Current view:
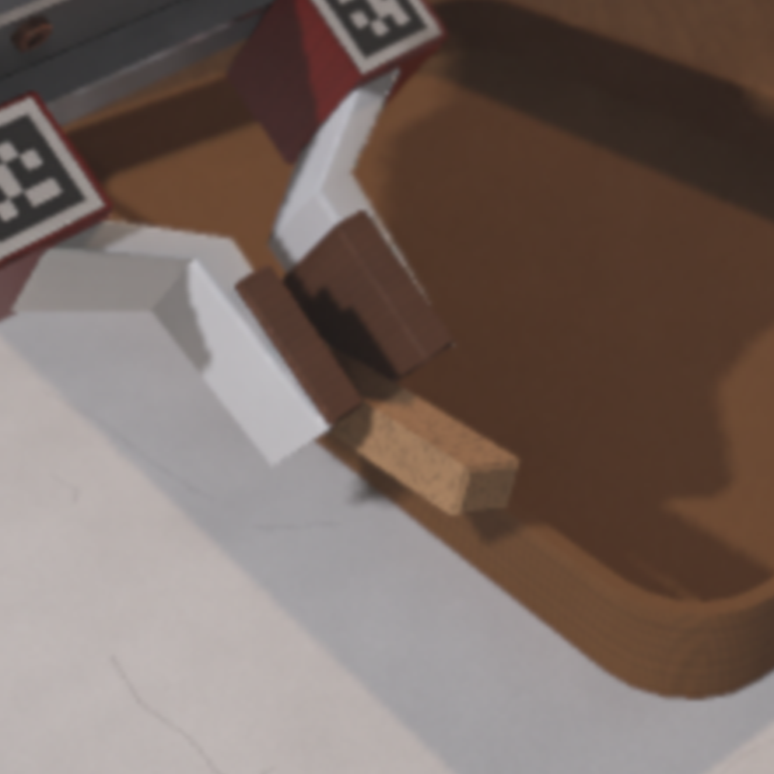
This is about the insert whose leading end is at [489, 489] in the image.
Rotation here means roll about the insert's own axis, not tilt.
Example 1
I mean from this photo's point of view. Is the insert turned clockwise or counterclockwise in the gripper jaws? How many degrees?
25° clockwise
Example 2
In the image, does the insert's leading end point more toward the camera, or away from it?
Toward
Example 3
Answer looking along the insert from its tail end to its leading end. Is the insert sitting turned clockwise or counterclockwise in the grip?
Counterclockwise
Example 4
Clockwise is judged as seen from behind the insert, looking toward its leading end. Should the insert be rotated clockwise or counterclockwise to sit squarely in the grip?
Clockwise
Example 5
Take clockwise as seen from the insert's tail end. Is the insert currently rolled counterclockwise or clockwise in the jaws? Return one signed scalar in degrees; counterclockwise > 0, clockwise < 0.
25
